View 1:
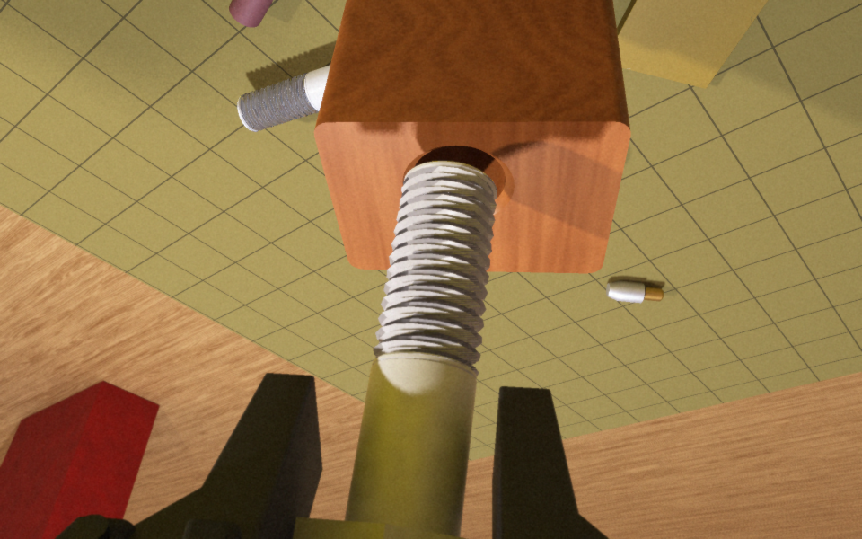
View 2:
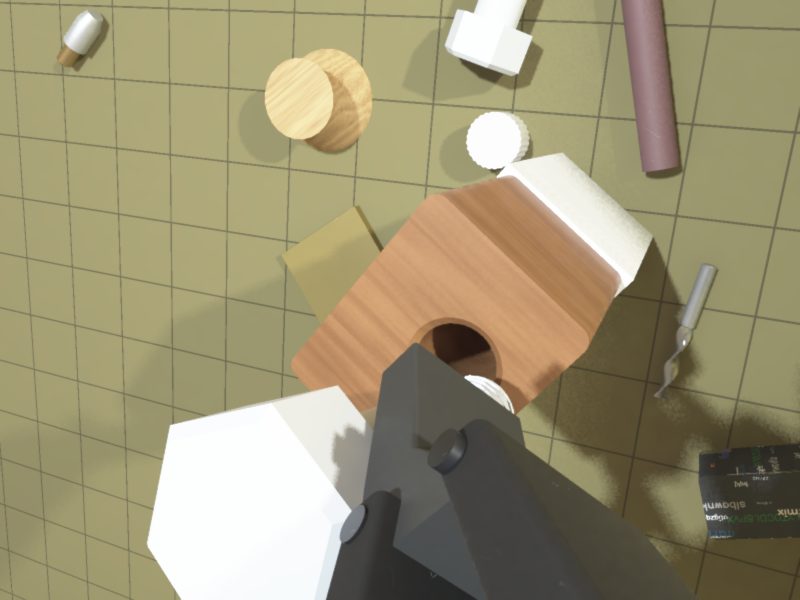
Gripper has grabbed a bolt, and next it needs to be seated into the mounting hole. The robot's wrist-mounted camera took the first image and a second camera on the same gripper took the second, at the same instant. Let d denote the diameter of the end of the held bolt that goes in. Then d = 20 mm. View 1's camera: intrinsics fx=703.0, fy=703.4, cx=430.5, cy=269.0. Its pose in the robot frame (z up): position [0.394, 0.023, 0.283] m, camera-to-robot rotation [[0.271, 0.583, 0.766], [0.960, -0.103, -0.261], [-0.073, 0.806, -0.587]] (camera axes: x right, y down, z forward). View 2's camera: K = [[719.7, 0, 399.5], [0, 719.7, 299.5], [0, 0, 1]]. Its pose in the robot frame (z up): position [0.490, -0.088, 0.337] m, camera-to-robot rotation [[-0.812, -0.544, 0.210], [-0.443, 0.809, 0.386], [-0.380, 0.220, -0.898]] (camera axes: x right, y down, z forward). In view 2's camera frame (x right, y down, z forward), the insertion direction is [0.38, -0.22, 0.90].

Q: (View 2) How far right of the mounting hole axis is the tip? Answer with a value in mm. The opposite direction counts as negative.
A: 9.6
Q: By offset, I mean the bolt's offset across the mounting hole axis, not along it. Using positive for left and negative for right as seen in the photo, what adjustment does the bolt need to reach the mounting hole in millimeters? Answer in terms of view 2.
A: +9.6 mm
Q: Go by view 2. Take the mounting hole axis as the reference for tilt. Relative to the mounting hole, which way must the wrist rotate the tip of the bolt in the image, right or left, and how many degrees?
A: Left, 5.4 degrees
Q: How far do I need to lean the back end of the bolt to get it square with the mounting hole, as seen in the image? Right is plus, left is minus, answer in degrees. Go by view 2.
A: 5.4°
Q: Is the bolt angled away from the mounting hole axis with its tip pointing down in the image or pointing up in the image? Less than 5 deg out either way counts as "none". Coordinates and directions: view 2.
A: down
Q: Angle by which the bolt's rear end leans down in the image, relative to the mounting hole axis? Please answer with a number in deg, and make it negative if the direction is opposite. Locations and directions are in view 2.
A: -10.1
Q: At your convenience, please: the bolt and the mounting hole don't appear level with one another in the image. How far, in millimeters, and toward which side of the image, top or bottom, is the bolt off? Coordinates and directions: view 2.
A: Toward the bottom, 7.4 mm
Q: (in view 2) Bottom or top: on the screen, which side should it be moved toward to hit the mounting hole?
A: top
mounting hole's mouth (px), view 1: [458, 186]
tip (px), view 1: [450, 185]
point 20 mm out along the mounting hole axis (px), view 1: [453, 255]
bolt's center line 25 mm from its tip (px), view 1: [434, 296]
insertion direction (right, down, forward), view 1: [0.07, -0.81, 0.59]
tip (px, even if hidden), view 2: [476, 416]
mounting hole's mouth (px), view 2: [452, 366]
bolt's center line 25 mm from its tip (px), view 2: [431, 438]
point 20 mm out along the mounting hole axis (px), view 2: [425, 393]
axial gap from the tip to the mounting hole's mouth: 11.2 mm
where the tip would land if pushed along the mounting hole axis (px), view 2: [489, 399]
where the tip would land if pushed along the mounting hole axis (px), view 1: [453, 147]
